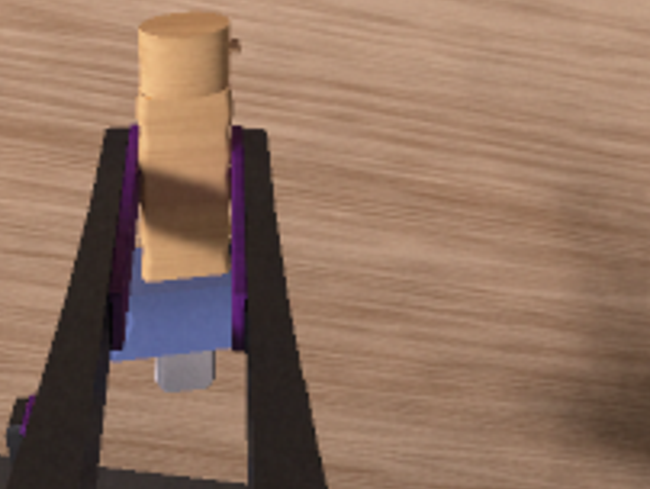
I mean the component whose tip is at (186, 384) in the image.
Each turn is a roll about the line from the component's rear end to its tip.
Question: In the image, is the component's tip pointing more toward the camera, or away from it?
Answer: Away
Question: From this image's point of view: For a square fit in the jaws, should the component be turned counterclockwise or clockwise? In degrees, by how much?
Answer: Clockwise, 9 degrees
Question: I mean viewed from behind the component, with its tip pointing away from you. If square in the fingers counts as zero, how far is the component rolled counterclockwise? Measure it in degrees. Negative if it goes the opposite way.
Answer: 9
